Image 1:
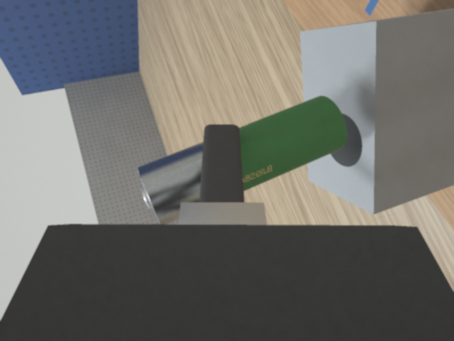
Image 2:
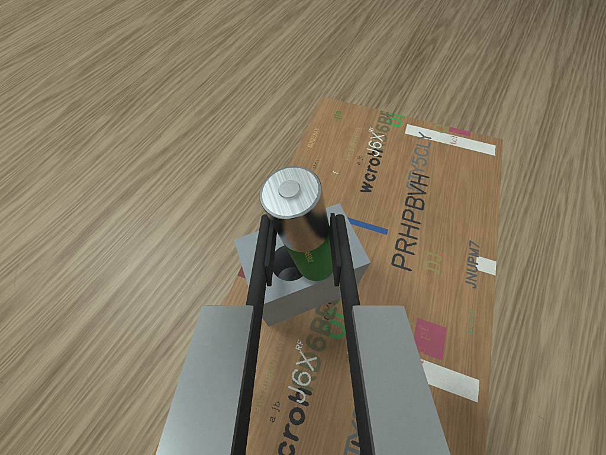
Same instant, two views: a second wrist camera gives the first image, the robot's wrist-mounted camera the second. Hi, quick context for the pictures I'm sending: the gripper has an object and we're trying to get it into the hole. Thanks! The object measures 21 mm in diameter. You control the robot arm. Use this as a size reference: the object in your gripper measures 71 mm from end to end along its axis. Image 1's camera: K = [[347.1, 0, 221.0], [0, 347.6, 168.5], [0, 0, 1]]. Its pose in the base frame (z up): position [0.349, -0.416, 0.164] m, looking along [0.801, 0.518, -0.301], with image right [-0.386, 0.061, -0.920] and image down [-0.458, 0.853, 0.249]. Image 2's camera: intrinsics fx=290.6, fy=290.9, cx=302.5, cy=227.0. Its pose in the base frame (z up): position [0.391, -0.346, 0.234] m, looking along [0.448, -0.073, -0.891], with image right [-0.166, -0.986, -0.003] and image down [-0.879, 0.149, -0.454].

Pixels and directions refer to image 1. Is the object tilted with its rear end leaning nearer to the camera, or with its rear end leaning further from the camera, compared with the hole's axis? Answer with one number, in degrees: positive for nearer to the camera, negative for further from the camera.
-6

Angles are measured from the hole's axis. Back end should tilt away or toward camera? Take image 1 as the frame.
toward
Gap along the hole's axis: 14.4 mm
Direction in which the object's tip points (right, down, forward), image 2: [0.17, 0.44, 0.88]

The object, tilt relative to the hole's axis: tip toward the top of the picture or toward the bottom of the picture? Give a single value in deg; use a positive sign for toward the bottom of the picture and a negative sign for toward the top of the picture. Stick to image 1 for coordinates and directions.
-7
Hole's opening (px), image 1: (342, 140)

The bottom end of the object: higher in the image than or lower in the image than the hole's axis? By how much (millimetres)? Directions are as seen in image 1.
Higher, 7.9 mm

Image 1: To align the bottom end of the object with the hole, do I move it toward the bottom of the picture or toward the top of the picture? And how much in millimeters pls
Down, 7.9 mm
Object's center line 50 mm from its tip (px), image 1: (204, 174)
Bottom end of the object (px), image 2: (316, 262)
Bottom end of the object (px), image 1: (329, 122)
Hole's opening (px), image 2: (290, 262)
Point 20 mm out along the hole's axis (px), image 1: (301, 151)
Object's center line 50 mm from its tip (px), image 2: (300, 219)
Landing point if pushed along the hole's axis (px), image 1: (360, 114)

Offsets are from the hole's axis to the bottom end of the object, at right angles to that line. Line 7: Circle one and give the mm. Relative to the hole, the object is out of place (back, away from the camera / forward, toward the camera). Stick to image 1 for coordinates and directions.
Forward, toward the camera, 14.1 mm

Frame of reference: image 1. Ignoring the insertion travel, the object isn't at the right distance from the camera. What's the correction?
Move it farther from the camera.
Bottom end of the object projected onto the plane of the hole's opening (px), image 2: (315, 270)

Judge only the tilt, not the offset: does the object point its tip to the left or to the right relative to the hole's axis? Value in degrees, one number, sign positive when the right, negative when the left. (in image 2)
10

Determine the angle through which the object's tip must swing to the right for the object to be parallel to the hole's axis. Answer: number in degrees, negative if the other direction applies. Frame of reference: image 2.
-10
